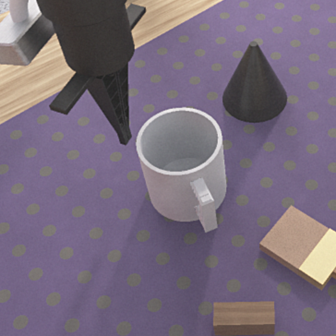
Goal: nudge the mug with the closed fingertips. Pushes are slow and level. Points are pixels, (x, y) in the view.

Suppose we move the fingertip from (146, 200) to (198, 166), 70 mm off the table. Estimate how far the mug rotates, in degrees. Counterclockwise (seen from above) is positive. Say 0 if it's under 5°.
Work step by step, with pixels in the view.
In the view, it goes mostly right.
The center of mass is at (186, 173). Projected to the push's height, it's at (182, 151).
The push's line passes below the center of mass.
Pushing right, below the center of mass, turns it counterclockwise.
Answer: 29
